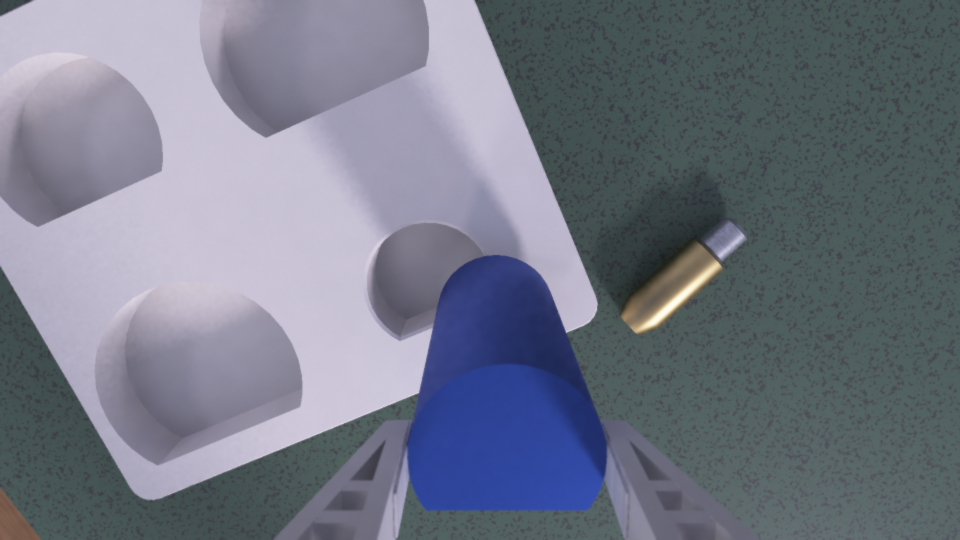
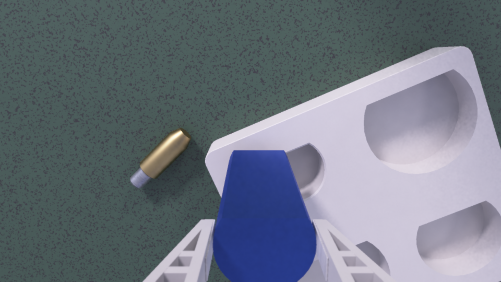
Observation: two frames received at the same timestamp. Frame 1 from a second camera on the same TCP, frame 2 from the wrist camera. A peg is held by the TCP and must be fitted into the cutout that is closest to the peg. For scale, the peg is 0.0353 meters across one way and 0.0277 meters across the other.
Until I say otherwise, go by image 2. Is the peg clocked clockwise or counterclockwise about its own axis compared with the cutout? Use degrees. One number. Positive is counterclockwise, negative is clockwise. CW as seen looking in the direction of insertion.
-23.3
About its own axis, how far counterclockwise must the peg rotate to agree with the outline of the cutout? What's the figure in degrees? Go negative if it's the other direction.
23.3
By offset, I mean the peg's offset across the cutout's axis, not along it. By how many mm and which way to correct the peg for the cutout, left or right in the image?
19 mm right
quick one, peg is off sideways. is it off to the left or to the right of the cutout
to the left
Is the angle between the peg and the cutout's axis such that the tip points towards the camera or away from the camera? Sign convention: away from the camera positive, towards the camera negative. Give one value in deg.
0.0
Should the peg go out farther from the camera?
Yes
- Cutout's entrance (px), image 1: [429, 285]
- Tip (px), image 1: [495, 312]
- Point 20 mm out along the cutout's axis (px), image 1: [424, 301]
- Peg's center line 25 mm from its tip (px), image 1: [497, 337]
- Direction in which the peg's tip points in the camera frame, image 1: [0.00, -0.22, 0.98]
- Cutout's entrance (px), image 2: [292, 171]
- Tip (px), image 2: [258, 166]
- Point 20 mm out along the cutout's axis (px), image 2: [296, 182]
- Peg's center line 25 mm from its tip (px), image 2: [259, 180]
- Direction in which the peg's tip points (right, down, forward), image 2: [0.00, -0.22, 0.98]
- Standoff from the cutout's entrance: 10 mm
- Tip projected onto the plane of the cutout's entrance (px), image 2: [258, 162]
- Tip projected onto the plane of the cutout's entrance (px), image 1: [495, 303]
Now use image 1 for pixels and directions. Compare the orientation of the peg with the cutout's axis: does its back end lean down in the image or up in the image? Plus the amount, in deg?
0.0 deg
